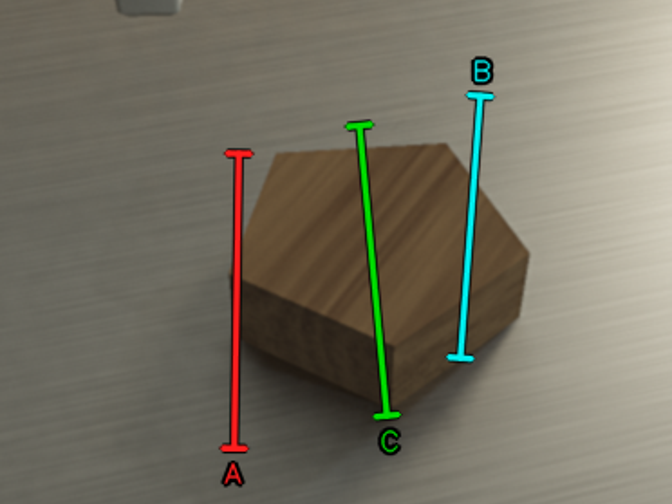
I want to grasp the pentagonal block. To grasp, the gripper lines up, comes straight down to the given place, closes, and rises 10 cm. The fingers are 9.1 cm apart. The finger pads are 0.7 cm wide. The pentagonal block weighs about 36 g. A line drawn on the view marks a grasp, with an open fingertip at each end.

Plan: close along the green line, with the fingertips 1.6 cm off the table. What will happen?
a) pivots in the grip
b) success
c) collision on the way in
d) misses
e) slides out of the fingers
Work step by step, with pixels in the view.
Open fingertips: (359, 125) and (386, 415)
Way in: clear.
The fingers overlap it by 0.5 cm from their tips.
Width at the pads: 6.2 cm
Once gripped, the pads press on it head-on.
Weight: about 36 g
Center of mass: (373, 261), 0.4 cm horizontally from the middle of where it's gripped
The pads can hold that.
Answer: b
